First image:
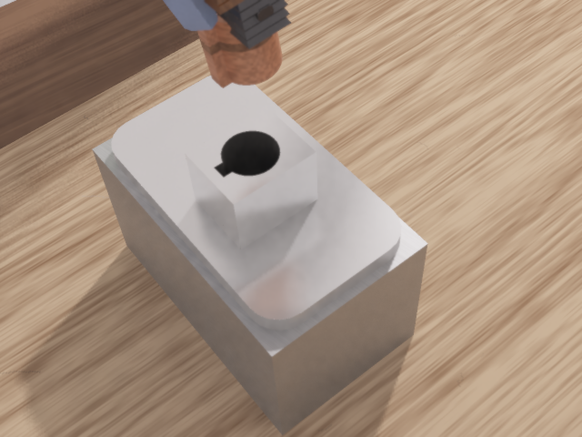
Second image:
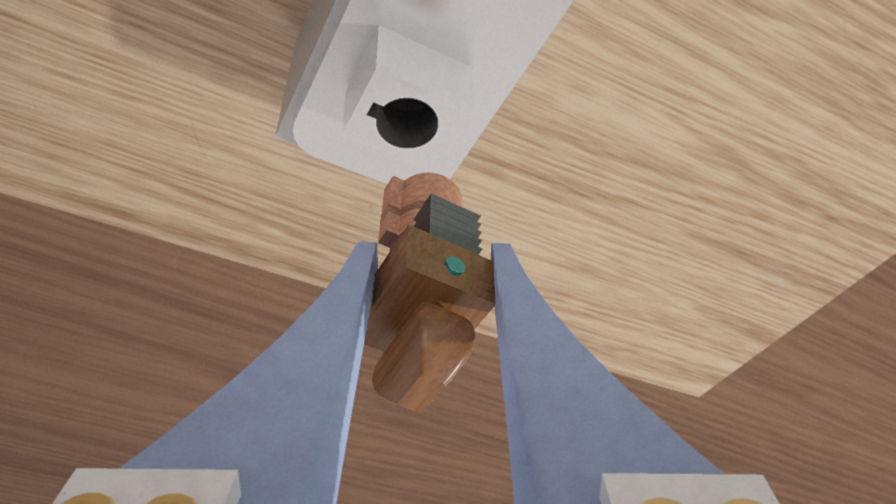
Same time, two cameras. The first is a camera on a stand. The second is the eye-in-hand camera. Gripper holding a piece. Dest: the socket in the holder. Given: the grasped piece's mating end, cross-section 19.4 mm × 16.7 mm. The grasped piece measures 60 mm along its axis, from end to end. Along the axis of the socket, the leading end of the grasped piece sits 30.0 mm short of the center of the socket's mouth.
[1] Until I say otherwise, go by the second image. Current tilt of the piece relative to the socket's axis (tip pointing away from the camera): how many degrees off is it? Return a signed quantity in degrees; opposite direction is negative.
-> 5
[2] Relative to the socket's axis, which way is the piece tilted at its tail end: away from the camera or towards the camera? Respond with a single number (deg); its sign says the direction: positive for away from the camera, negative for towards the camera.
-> -5
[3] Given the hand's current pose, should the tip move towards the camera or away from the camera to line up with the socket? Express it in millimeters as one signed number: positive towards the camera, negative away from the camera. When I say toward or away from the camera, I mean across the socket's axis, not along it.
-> 0.4
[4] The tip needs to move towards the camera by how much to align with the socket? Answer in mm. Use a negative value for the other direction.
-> 0.4
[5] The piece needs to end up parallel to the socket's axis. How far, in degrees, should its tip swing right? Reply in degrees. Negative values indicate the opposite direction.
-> -2
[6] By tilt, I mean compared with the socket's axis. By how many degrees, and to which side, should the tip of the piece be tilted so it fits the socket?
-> 2° to the left
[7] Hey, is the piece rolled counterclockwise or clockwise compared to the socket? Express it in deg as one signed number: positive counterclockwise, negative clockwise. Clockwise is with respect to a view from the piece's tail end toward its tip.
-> -1
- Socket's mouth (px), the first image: [250, 152]
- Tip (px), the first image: [251, 63]
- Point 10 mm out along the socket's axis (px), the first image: [247, 129]
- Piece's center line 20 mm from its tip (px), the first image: [236, 3]
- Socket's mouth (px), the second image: [407, 123]
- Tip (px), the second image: [428, 198]
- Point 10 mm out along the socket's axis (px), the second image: [407, 146]
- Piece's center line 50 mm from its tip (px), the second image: [422, 353]
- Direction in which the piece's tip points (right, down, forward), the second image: [0.00, -0.66, 0.75]
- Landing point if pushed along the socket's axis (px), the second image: [427, 125]
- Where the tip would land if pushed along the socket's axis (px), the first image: [260, 140]
